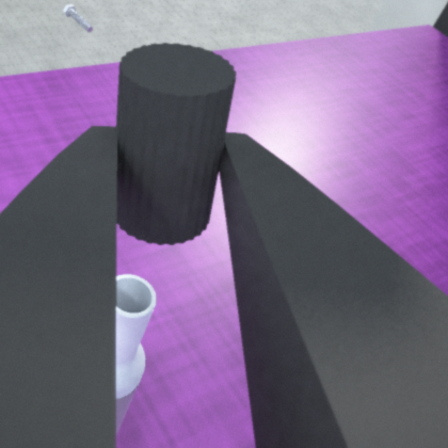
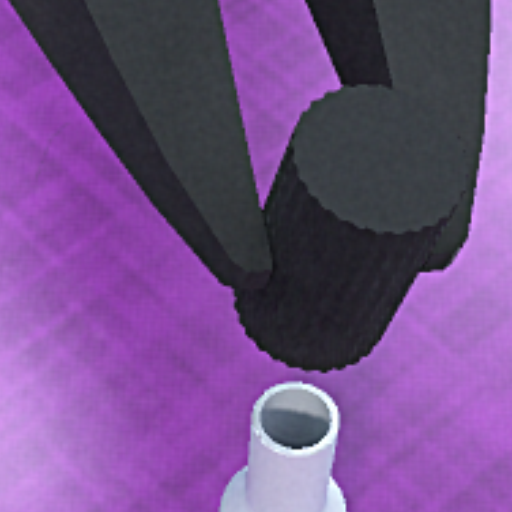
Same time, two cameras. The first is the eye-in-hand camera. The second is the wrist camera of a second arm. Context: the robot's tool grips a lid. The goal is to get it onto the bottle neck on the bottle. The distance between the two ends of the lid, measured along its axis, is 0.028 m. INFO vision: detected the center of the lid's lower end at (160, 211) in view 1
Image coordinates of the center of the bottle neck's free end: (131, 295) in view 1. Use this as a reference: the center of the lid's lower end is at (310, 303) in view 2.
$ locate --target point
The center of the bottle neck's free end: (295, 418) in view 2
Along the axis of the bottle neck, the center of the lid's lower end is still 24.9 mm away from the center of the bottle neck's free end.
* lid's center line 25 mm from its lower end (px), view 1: (175, 84)
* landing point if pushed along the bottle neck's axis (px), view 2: (294, 419)
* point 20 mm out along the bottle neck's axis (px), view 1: (153, 230)
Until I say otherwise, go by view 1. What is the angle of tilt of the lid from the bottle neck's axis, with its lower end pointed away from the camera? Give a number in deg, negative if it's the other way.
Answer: -4.0
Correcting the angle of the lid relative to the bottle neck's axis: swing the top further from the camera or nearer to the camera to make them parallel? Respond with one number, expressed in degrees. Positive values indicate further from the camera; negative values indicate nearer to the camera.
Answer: -4.0
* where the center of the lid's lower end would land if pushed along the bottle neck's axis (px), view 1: (131, 294)
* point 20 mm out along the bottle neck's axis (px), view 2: (308, 326)
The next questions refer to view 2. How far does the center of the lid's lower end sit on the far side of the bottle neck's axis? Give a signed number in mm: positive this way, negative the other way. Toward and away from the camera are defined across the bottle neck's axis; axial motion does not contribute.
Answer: -0.2
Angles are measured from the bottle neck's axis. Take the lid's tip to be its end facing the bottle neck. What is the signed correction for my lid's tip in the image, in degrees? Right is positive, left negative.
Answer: 10.0°
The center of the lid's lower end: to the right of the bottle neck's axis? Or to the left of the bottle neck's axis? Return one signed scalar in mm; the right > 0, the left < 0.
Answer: -0.1
